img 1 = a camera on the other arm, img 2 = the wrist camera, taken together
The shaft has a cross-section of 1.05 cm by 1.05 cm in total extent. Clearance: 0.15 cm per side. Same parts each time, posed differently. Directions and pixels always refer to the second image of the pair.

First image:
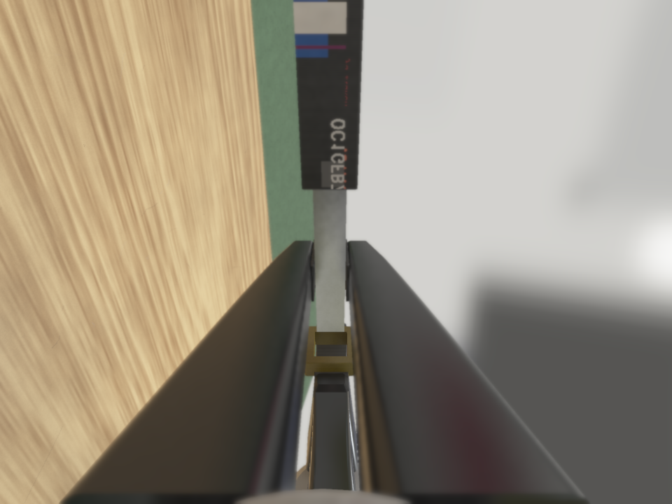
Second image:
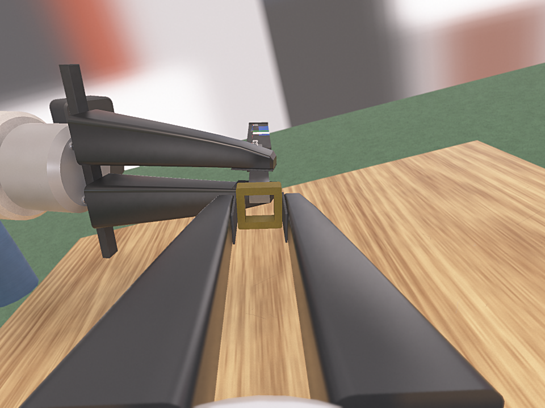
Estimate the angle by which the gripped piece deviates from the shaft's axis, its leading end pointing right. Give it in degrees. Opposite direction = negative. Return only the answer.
0
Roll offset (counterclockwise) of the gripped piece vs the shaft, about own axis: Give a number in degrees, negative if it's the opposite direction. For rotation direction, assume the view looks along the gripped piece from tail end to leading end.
0
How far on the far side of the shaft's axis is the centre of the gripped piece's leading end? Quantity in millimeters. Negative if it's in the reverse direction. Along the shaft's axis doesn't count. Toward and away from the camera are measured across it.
0.0
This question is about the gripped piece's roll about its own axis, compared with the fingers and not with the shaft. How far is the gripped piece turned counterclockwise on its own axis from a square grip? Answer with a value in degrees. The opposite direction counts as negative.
0
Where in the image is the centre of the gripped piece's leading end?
[259, 202]
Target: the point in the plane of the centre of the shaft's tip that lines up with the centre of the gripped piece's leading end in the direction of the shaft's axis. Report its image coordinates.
[259, 193]
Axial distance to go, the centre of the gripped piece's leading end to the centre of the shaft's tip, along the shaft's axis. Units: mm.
11.8 mm

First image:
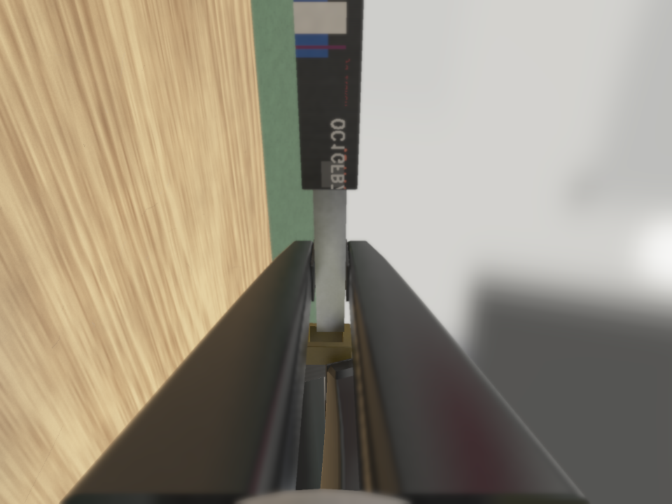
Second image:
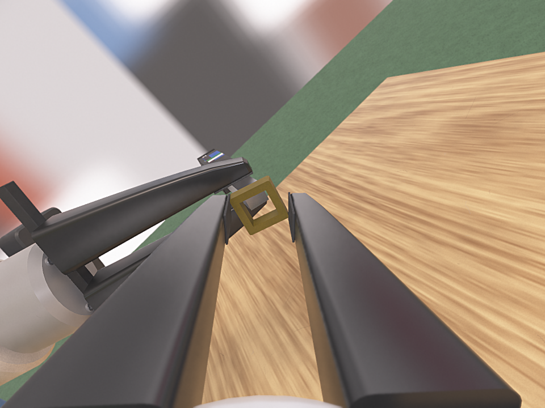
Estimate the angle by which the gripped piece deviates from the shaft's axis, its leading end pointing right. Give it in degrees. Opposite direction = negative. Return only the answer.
15
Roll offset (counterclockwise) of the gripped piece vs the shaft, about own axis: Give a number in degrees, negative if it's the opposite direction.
0
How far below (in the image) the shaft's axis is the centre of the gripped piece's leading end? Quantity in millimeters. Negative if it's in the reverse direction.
1.9
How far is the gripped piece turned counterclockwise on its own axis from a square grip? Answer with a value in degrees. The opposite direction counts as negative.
26
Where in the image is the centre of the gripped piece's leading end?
[259, 202]
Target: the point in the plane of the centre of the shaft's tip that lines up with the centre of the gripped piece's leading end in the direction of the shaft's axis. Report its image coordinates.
[256, 199]
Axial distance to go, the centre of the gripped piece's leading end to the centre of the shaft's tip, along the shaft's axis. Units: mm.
5.9 mm
